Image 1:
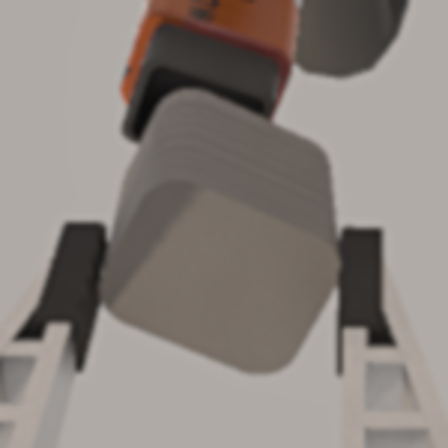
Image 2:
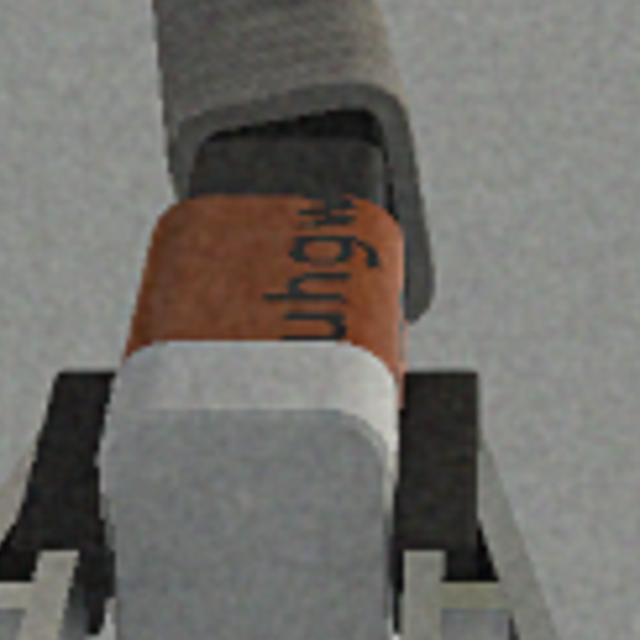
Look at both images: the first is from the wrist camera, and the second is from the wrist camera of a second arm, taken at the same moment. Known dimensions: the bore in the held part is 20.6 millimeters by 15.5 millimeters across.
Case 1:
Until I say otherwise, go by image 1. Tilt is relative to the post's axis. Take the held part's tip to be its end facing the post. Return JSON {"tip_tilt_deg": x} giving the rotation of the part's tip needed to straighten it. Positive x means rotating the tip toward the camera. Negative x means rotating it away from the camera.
{"tip_tilt_deg": 9}
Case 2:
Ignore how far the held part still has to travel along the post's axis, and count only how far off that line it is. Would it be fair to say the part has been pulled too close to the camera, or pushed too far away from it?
pushed
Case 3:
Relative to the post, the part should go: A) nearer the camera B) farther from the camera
A
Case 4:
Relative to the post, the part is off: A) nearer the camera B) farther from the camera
B
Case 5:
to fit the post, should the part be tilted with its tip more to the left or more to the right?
right
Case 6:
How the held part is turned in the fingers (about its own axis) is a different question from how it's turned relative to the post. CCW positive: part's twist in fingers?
-27°
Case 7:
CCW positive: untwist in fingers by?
+27°
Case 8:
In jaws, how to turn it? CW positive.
-27°
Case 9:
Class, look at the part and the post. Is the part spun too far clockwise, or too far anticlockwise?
clockwise
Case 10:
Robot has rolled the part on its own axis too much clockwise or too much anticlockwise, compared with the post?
clockwise
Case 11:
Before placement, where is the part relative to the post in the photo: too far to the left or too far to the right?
It's too far to the right.
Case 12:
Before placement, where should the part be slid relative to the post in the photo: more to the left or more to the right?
It should be slid more to the left.
